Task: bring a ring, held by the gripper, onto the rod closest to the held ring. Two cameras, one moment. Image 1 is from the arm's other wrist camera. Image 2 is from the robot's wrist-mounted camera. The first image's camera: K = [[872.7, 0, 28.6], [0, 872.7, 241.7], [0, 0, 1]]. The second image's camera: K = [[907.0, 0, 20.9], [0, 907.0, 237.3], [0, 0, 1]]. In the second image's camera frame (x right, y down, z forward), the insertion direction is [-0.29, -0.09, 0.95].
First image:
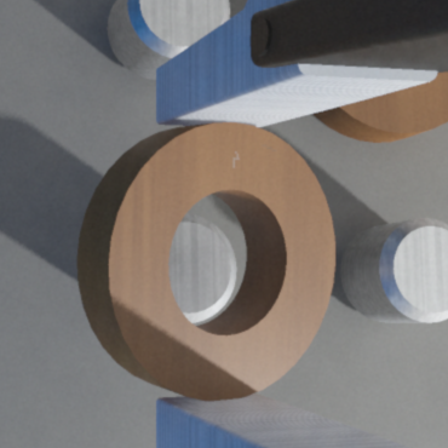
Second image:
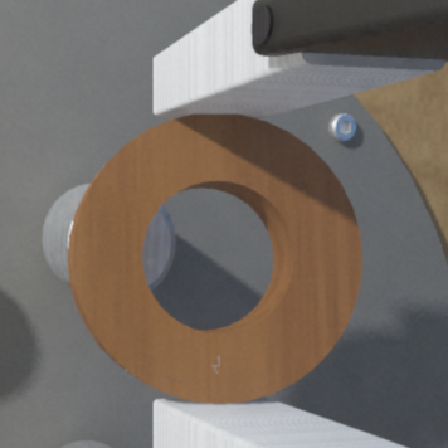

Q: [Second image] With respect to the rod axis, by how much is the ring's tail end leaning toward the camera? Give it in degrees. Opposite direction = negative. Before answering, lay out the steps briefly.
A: Leading end at [202, 258]
10 mm back along its center line: [217, 256]
If it were straight, that would be at [232, 266]
The difference has a component of 15.8 px toward the camera
At about 5.59 px/mm, that's 15.8 / 5.59 = 2.8 mm
Its tail end leans asin(2.8 / 10) = 16° that way, so its leading end points away from the camera
Final answer: +16
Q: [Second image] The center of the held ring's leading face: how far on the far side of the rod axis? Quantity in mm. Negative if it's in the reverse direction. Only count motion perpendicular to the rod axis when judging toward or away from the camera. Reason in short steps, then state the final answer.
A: The second image: leading end at [202, 258], rod at [126, 245]
The first image: leading end at [191, 258], rod at [188, 267]
Let g be the gap along the axis, d the offset away from the second image's camera, and s the offset downward in the second image
s ≈ -0.8 mm
In the second image it looks 13.0 mm out along the axis: 0.41 g + 0.91 d + 0.01 s = 13.0
In the first image it looks 0.9 mm out along the axis: 0.36 g - 0.87 d + 0.34 s = 0.9
Solving: g = 18.1 mm, d = 6.1 mm
Final answer: +6.1
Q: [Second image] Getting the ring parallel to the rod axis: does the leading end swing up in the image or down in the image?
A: up
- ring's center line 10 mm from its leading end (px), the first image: [227, 262]
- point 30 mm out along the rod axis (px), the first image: [253, 256]
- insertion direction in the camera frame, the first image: [-0.18, 0.09, 0.98]
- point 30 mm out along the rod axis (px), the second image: [203, 264]
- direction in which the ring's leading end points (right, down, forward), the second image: [-0.03, 0.05, 1.00]
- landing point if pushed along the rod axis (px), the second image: [156, 248]
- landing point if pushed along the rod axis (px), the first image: [158, 265]
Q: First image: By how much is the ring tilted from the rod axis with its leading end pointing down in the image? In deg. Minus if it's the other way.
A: -11
